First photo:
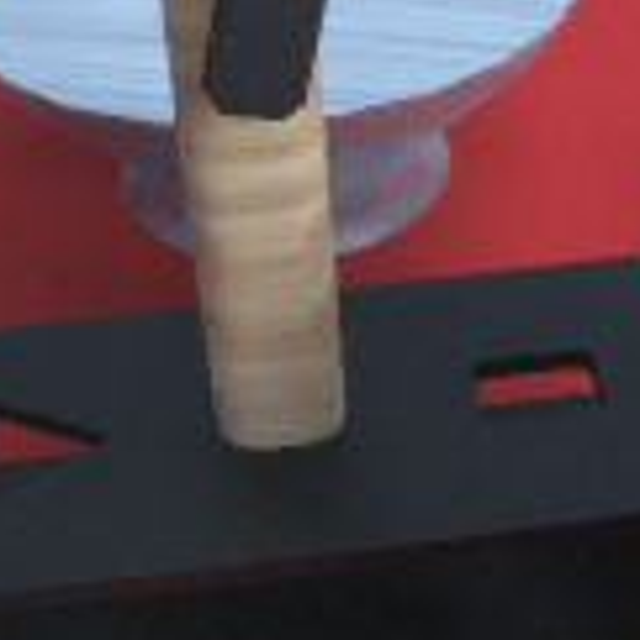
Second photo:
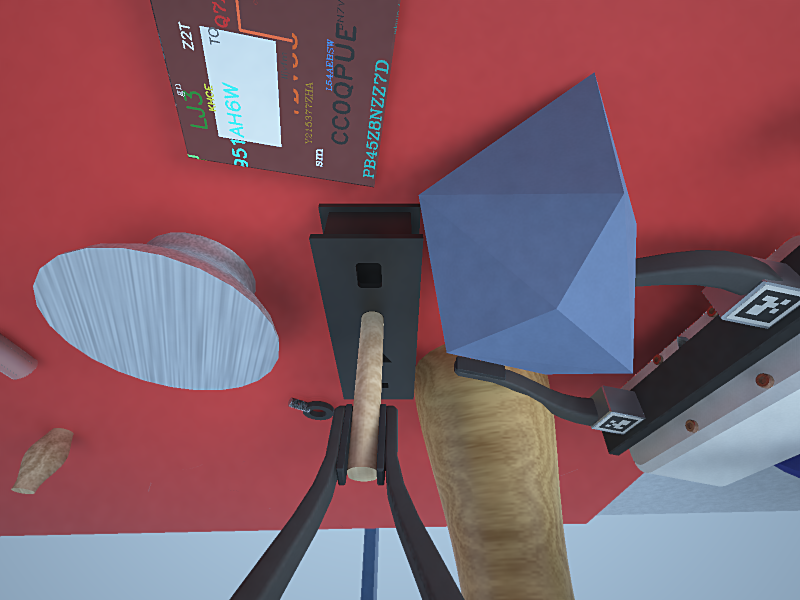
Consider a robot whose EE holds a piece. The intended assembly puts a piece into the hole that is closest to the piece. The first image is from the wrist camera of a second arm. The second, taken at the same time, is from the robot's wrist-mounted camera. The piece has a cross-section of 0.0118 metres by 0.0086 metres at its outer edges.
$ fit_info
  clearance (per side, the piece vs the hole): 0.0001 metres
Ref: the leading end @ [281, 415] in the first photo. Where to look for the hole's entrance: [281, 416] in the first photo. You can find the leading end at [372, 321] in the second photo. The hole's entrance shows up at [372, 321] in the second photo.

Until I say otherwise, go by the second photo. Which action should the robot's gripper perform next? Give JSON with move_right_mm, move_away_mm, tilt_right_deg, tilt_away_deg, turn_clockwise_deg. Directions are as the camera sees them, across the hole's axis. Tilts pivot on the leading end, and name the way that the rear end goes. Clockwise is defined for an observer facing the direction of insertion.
{"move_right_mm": 0.0, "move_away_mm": 0.0, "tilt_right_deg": 0, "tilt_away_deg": 0, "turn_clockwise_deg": 0}

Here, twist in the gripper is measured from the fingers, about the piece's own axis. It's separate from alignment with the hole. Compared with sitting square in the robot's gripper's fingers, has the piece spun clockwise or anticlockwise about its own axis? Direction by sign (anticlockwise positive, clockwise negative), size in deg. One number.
0
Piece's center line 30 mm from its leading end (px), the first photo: [252, 141]
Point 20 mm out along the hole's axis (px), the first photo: [262, 242]
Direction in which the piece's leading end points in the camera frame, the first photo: [0.02, 0.79, 0.61]
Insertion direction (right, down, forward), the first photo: [0.02, 0.79, 0.61]
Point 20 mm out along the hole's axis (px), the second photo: [369, 364]
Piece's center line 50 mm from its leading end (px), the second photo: [364, 450]
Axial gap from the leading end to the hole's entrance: 0 mm
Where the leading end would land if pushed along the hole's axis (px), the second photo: [372, 321]
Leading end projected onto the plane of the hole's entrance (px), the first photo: [281, 416]

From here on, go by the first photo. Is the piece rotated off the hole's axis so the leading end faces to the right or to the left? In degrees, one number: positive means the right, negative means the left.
0
